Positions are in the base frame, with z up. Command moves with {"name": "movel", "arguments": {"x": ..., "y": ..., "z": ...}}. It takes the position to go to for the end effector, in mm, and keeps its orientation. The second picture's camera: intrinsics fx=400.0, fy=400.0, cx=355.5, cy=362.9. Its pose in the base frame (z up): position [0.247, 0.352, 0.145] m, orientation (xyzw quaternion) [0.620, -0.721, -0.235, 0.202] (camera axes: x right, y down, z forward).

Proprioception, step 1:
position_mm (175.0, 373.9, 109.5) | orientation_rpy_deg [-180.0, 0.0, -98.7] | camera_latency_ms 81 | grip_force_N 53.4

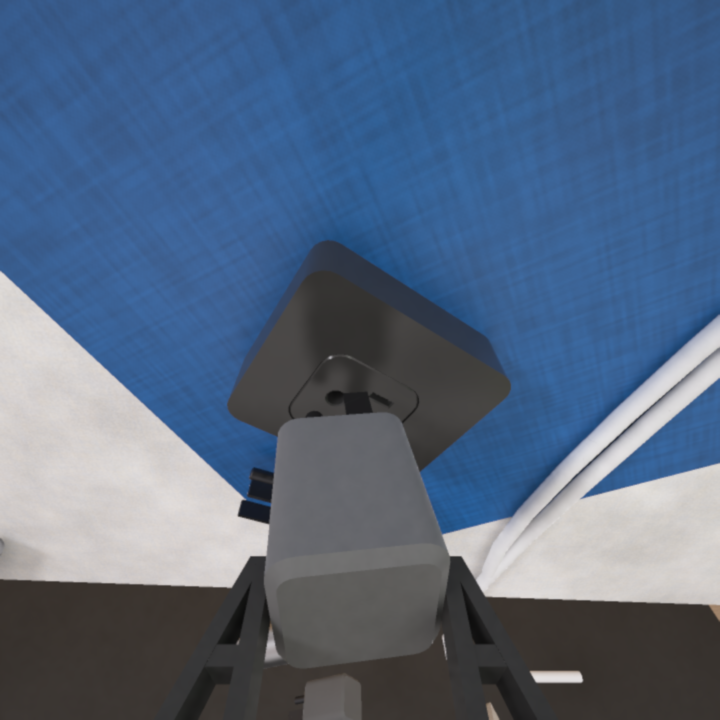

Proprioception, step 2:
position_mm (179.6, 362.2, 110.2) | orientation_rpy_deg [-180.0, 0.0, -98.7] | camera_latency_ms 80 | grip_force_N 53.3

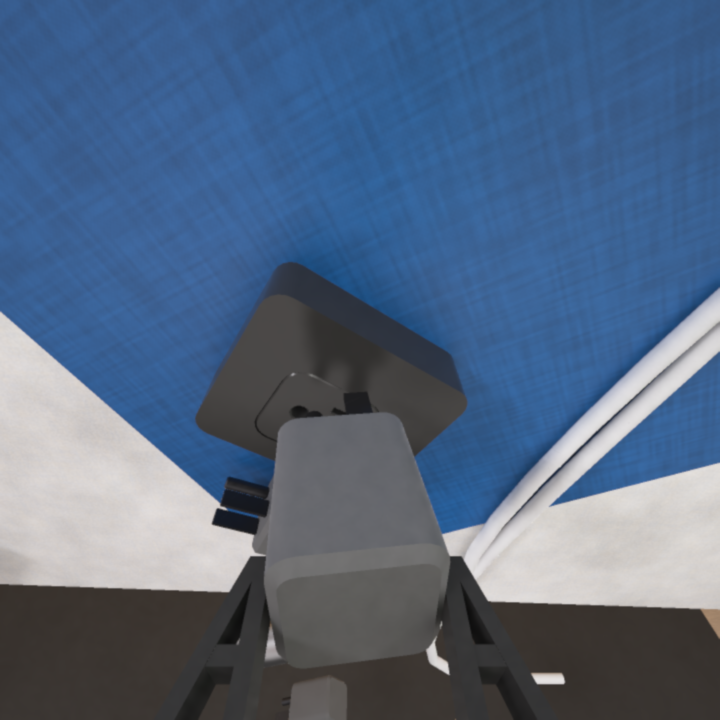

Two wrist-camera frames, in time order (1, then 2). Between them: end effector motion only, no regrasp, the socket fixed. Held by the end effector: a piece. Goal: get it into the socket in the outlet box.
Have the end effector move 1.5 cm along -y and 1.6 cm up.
{"name": "movel", "arguments": {"x": 179.6, "y": 347.2, "z": 126.2}}
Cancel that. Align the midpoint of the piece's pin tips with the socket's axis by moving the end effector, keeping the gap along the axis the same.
{"name": "movel", "arguments": {"x": 170.8, "y": 370.0, "z": 110.2}}
